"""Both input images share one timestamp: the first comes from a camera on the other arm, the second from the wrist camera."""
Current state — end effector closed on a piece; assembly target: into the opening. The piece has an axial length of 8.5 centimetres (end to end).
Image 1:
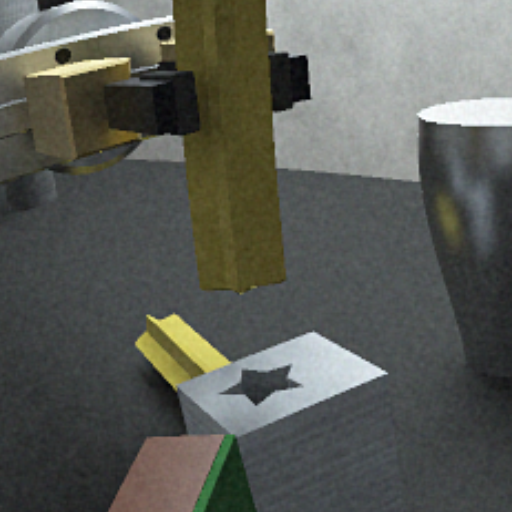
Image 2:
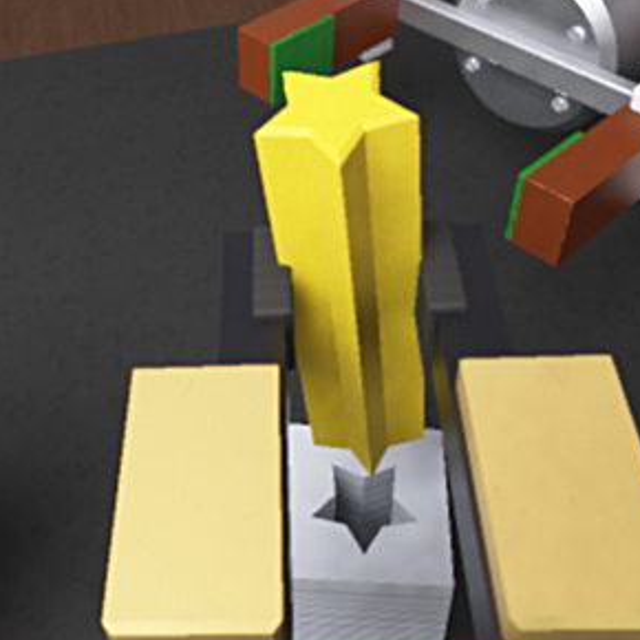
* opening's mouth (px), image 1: x=262, y=383
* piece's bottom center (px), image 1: x=245, y=284
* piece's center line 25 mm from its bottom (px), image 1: x=234, y=186
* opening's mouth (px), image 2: x=364, y=503
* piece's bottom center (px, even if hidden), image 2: x=367, y=428
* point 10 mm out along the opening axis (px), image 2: x=365, y=479
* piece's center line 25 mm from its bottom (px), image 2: x=359, y=356
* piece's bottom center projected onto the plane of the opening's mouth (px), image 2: x=364, y=502
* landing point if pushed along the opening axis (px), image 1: x=262, y=383

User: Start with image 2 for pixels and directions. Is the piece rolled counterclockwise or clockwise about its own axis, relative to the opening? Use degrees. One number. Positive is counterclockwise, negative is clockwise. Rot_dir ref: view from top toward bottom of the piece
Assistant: 4

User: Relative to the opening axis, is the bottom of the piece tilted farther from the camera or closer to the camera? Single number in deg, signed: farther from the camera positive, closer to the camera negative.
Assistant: 4

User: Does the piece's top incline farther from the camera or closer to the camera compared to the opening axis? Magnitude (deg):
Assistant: 4° closer

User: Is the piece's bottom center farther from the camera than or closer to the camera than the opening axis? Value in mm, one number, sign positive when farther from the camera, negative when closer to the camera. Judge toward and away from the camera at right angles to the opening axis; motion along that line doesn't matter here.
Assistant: 0.2

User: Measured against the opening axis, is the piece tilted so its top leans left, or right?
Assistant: left

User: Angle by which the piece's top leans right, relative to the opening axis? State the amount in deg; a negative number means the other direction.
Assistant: -4

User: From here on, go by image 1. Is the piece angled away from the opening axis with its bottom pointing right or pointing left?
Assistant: left
